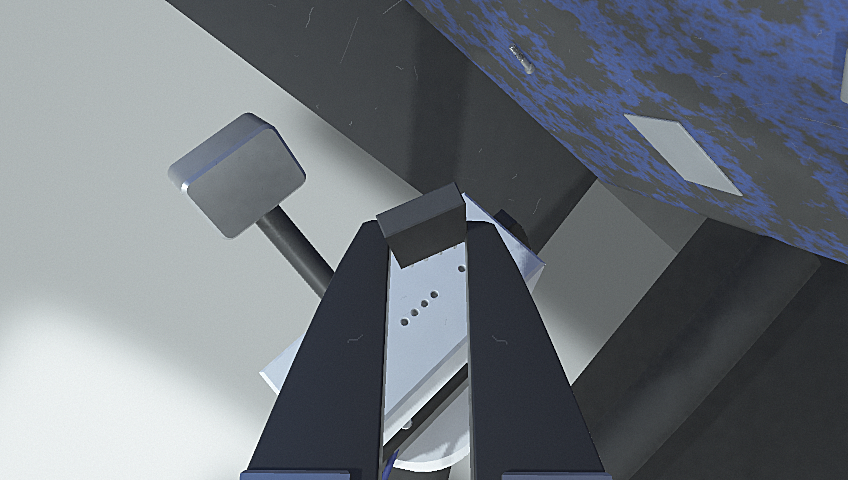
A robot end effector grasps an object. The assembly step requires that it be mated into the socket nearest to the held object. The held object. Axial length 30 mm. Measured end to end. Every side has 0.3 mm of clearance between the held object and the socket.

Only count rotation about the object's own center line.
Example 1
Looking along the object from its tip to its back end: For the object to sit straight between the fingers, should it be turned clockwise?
no

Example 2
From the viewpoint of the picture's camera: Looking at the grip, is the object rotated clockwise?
no

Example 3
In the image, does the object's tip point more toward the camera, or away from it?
away

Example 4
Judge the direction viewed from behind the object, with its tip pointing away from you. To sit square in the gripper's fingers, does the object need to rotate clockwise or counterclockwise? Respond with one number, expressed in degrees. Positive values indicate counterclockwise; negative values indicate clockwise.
-23.7
